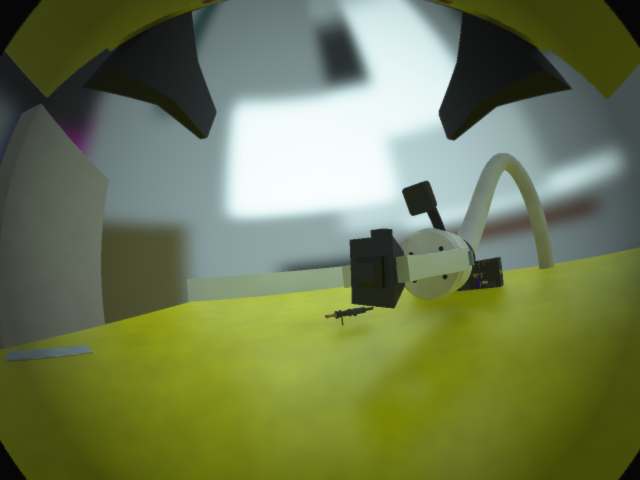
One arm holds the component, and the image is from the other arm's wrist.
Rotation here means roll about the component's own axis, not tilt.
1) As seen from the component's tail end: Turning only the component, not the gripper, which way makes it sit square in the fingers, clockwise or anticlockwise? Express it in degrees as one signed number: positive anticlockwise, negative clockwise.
-6.4

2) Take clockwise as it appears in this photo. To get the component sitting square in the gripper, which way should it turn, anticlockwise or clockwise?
Anticlockwise
